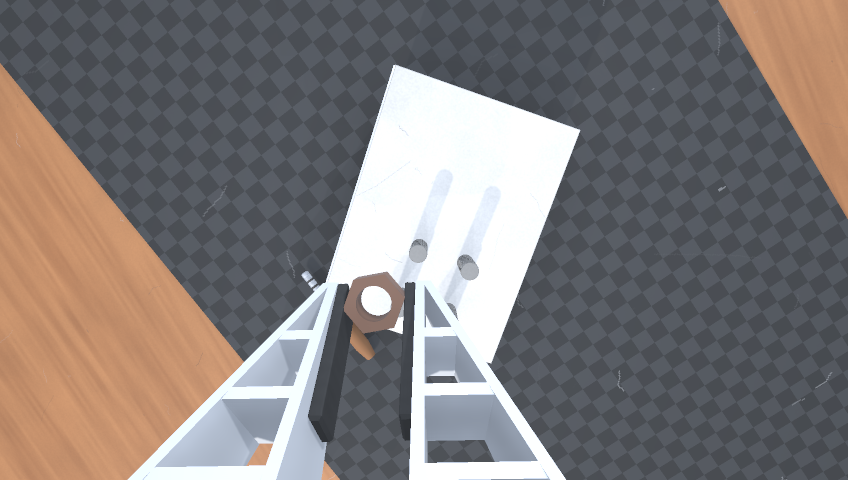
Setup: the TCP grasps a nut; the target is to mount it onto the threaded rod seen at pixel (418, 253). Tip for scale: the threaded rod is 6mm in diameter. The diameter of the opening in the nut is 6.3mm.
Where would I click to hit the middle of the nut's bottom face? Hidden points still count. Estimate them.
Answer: [377, 298]

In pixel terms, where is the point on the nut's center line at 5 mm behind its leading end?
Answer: [373, 303]

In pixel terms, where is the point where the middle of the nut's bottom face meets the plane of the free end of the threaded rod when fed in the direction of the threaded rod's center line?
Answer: [398, 257]

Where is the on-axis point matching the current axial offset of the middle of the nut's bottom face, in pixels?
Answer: [410, 292]

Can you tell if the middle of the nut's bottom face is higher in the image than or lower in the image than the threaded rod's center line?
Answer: lower

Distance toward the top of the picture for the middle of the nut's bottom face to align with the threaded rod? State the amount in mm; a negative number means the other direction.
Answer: 1.2

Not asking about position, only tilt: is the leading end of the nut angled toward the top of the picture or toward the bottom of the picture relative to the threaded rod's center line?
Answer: down
